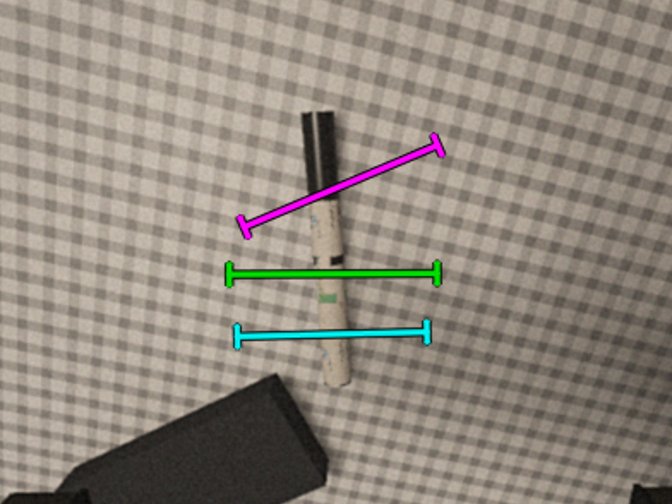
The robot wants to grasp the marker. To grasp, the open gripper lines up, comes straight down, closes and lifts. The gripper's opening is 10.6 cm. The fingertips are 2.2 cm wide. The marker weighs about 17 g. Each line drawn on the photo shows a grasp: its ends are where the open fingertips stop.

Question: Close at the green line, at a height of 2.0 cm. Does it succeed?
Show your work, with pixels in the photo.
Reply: Open fingertips: (229, 274) and (437, 273)
Way in: clear.
Between the pads: nothing. They close 0.4 cm short of it.
Answer: No.
